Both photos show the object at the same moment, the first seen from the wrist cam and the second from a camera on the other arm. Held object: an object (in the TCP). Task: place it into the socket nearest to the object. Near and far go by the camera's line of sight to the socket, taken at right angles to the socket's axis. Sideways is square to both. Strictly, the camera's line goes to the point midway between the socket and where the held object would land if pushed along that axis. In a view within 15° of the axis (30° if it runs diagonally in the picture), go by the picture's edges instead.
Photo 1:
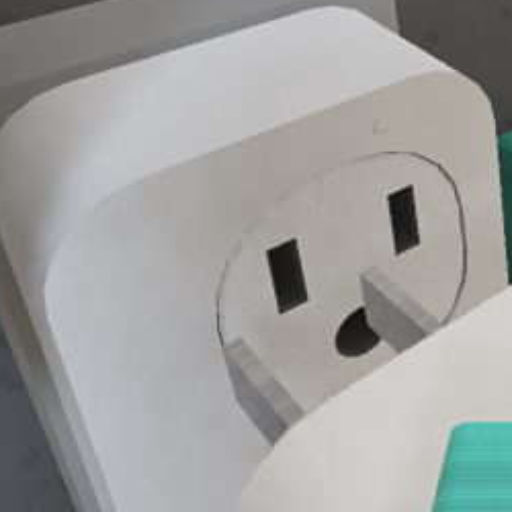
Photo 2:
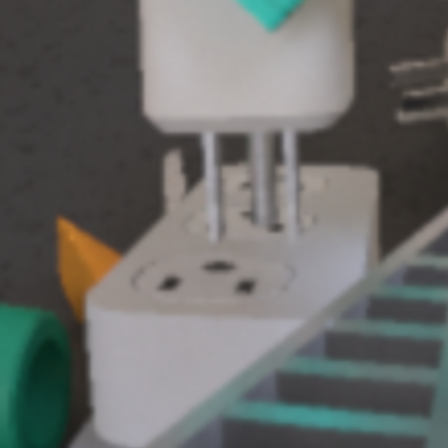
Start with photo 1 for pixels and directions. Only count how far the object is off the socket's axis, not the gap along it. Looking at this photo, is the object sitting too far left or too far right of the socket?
It's sitting too far left.
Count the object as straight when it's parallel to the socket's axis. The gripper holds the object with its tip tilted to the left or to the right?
The tip is tilted to the left.
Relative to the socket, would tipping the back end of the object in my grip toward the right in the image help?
No
